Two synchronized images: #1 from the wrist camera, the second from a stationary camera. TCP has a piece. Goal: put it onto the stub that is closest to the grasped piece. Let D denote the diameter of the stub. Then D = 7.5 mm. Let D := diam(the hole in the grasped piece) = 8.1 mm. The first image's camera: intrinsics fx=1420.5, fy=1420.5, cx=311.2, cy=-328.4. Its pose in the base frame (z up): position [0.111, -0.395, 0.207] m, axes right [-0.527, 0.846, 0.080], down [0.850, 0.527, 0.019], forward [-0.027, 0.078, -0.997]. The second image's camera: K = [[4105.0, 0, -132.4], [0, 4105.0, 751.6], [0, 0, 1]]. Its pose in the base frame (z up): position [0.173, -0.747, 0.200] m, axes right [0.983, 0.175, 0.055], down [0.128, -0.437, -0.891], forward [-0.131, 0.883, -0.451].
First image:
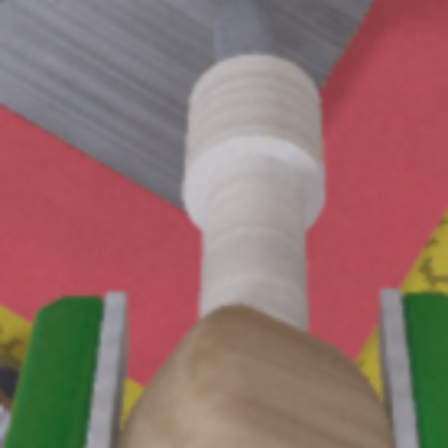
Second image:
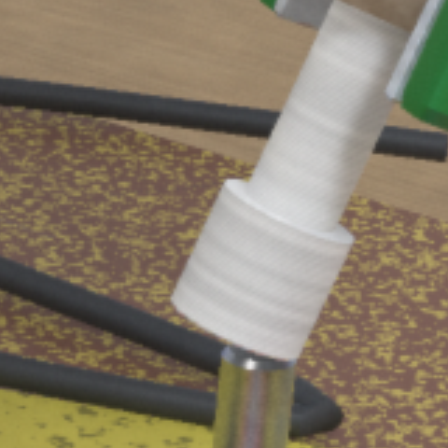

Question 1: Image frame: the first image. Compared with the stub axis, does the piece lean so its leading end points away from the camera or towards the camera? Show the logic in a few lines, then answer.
If it were straight, the piece would be seen about 18° from end-on
It's seen about 38° from end-on
Its tail end leans 38 - 18 = 20° away from the camera, so its leading end points towards the camera
=> Towards
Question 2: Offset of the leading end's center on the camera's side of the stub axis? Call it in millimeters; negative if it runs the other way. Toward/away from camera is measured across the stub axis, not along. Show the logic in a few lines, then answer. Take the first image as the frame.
The first image: leading end at [255, 107], stub at [253, 127]
The second image: leading end at [234, 329], stub at [259, 350]
Let g be the gap along the axis, d the offset away from the first image's camera, and s the offset to the right in the first image
s ≈ 0.5 mm
In the first image it looks -2.1 mm out along the axis: 0.33 g + 0.95 d = -2.1
In the second image it looks 1.8 mm out along the axis: 0.93 g + 0.21 d + 0.29 s = 1.8
Solving: g = 2.5 mm, d = -3.1 mm
=> +3.1
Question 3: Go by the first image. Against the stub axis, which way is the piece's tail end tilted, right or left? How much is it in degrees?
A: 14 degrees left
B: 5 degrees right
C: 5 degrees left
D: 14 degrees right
C
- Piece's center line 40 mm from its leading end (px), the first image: [253, 430]
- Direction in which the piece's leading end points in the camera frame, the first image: [-0.03, -0.36, 0.93]
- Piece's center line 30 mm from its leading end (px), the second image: [364, 51]
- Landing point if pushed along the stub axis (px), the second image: [231, 352]
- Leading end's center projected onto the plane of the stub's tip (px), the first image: [254, 99]
